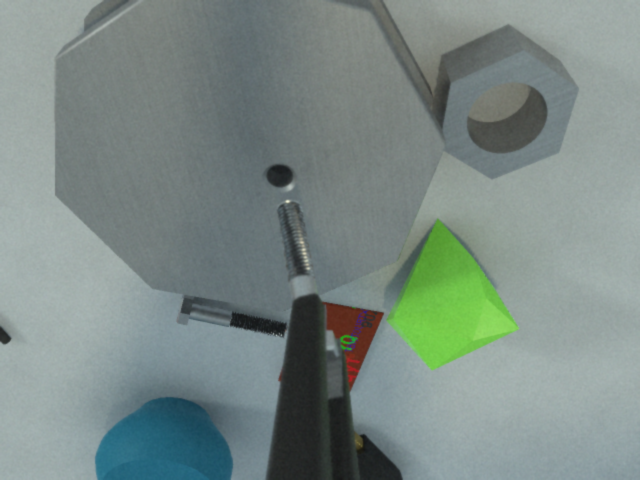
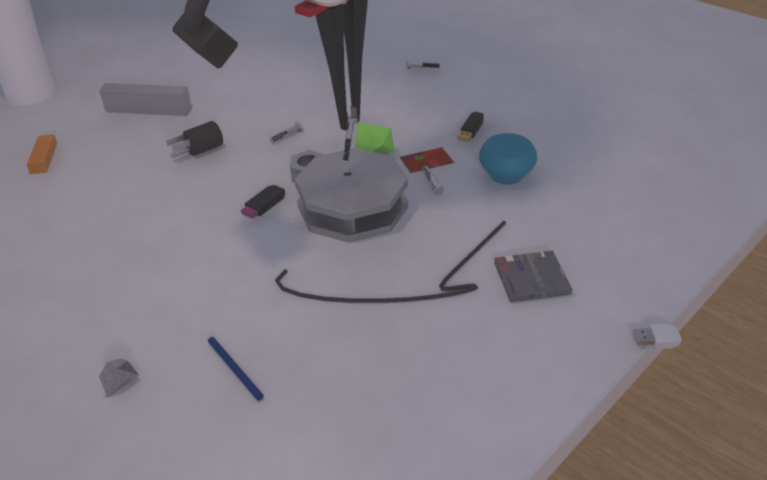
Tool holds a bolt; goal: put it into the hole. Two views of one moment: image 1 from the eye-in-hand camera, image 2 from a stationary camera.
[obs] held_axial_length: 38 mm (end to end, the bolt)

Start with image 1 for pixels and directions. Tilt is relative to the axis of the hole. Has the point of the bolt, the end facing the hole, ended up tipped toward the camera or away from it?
Toward the camera
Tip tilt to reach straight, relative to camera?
19° away from the camera.
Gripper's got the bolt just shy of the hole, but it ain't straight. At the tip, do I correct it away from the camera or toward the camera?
Away
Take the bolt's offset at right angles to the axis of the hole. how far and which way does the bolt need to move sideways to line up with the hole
3 mm left
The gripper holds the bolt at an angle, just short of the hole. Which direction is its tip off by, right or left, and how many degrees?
Left, 12 degrees
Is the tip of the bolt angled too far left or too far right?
Too far left
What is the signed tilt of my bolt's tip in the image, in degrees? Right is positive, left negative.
-12°
